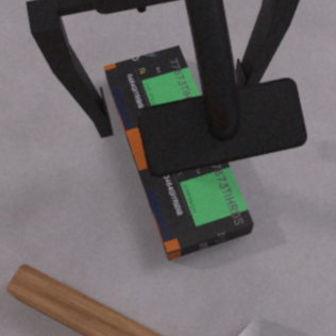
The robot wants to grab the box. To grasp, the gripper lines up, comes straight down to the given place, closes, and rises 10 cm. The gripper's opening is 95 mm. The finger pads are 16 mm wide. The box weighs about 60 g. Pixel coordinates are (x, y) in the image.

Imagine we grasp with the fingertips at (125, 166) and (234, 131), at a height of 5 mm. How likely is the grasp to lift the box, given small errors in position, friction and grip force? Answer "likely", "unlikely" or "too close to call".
likely
